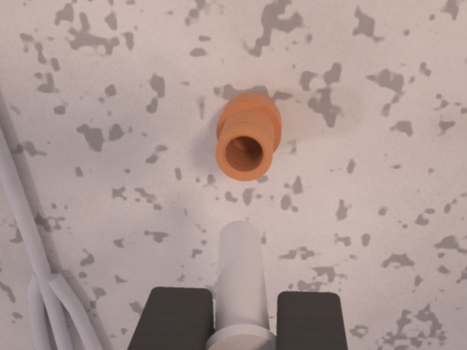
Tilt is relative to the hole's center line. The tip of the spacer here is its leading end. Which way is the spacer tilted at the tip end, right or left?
Left
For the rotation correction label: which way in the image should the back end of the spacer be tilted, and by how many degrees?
Left, 6°
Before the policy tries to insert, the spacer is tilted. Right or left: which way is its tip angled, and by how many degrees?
Left, 6 degrees
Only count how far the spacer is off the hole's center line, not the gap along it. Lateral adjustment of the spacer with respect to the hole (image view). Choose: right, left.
Left
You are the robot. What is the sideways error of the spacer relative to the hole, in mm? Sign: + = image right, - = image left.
+2.6 mm
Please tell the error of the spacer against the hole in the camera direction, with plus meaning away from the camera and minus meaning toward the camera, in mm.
+7.1 mm
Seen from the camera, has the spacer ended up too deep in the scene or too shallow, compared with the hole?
Too deep
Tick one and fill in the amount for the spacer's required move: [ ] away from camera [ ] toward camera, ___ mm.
Toward camera, 7.1 mm
